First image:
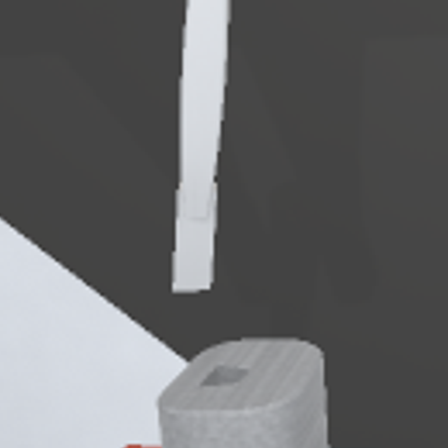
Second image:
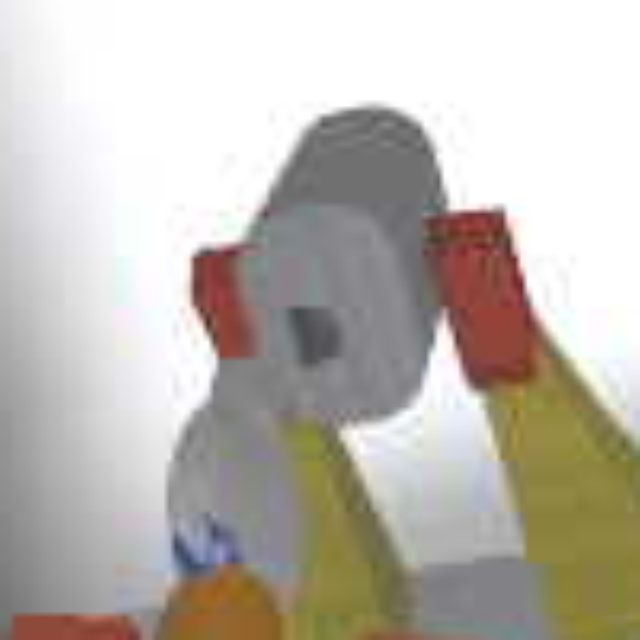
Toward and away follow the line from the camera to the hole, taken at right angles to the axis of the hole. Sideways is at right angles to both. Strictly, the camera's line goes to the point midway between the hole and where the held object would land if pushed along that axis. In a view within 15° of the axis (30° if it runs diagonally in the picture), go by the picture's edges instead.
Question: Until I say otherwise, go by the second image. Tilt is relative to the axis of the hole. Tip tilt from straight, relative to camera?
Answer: 5° away from the camera.
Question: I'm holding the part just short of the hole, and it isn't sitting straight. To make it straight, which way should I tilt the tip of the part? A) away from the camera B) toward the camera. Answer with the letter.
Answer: B
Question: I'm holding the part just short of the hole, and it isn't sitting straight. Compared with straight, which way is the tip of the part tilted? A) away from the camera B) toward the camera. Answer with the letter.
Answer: A
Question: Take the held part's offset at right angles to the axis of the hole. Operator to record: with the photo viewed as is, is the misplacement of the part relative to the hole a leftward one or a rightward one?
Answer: Leftward
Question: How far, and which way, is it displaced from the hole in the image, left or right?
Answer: 4 mm left
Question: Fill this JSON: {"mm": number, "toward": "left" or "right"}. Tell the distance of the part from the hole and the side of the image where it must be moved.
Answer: {"mm": 4, "toward": "right"}
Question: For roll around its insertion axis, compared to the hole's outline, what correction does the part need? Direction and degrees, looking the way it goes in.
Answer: Clockwise 17°
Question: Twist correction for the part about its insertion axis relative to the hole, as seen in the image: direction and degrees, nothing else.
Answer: clockwise 17°
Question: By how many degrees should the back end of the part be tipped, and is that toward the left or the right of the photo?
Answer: 7°, toward the left.
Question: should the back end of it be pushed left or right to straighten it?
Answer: left
